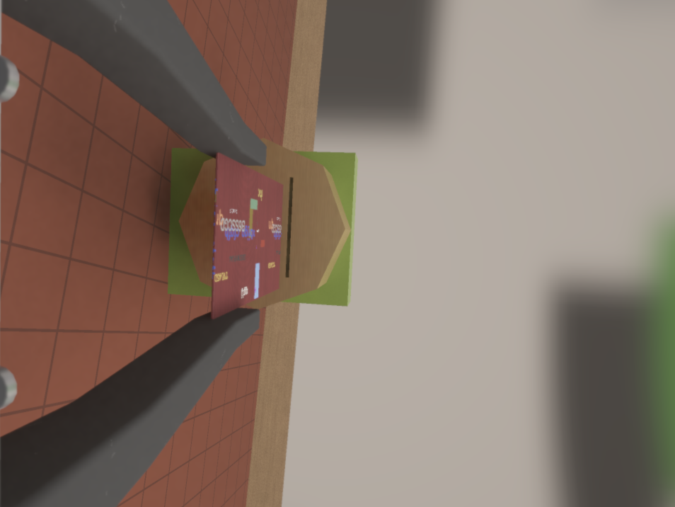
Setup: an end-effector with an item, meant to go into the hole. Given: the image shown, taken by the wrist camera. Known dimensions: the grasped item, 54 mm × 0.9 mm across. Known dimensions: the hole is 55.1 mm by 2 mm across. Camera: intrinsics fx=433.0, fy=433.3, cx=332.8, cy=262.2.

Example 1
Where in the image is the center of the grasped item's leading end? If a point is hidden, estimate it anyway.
(280, 237)

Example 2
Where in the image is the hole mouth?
(289, 227)

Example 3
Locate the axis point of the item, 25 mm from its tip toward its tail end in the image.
(266, 237)

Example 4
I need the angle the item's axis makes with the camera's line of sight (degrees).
14

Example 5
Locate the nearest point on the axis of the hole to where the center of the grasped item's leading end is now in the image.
(283, 226)

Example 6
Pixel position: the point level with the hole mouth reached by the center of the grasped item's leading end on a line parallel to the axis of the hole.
(286, 237)

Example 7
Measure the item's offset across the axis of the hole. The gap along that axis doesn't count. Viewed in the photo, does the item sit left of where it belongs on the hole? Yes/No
Yes

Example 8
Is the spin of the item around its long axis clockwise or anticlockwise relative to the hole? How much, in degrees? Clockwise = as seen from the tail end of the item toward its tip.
0°

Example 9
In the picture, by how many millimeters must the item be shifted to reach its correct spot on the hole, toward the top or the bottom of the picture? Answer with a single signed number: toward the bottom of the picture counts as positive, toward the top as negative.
-5.3 mm

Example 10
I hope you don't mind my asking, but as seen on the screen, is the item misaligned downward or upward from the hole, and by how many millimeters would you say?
Downward, 5.3 mm
